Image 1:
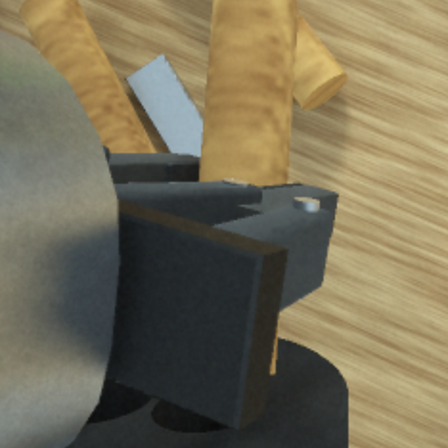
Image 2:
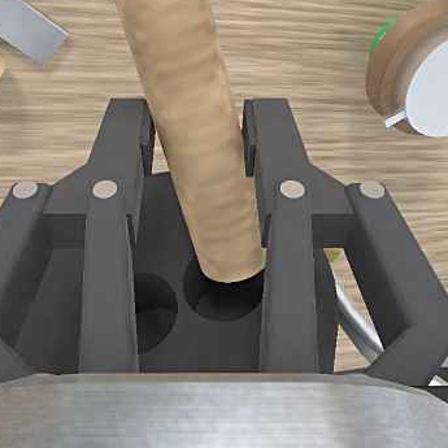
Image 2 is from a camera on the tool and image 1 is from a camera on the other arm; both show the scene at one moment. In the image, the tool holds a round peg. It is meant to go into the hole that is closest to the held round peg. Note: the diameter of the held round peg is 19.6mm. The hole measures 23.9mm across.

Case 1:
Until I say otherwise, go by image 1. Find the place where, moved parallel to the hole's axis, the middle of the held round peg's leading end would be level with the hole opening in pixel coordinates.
(231, 404)
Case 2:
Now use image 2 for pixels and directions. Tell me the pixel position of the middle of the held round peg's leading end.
(235, 256)
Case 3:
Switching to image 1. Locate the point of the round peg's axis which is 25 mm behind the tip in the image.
(238, 260)
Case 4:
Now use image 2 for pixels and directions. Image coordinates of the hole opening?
(224, 280)
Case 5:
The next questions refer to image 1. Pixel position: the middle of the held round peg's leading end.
(230, 372)
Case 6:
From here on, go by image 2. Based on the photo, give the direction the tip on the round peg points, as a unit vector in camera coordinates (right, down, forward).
[0.25, 0.87, 0.42]
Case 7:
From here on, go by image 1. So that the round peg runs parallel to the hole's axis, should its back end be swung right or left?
left
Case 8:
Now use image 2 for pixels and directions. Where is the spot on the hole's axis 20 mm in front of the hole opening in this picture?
(215, 241)
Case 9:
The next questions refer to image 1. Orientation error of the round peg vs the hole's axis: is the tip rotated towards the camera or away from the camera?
towards
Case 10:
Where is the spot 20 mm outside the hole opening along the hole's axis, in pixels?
(204, 321)
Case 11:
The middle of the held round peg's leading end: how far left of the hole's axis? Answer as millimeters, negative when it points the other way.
-4.7
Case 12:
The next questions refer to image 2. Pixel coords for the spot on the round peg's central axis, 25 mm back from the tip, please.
(213, 179)
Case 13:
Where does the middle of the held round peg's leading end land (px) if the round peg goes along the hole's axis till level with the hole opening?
(237, 271)
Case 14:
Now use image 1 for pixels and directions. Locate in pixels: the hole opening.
(209, 406)
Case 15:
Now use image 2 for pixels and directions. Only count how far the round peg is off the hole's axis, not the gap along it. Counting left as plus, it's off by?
-4.3 mm
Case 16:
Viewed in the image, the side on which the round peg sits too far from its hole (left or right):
Right
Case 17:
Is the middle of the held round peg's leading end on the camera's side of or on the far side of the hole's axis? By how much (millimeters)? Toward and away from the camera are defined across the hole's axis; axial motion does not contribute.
2.1 mm to the far side
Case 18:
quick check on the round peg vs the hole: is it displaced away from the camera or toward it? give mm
away from the camera, 2.1 mm
